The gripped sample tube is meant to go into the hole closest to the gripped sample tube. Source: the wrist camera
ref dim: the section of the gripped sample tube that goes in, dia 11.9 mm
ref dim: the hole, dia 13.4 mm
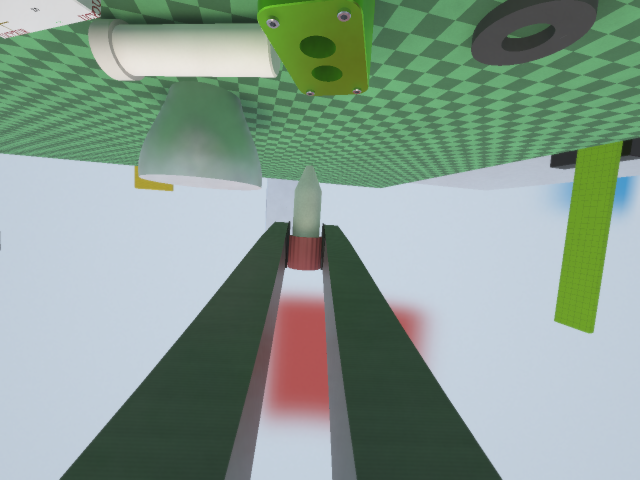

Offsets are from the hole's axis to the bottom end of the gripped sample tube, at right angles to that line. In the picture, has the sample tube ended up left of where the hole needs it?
Yes

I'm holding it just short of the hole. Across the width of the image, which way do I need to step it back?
To the right.

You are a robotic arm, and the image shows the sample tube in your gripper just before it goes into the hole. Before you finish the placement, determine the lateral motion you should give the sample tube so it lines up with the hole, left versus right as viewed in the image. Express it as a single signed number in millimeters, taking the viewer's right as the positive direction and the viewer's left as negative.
+5.1 mm

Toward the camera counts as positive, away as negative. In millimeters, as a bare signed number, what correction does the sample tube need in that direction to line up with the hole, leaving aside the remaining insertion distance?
-2.7

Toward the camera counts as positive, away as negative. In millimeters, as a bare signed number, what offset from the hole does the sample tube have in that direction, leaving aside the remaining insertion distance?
2.7

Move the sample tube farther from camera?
Yes
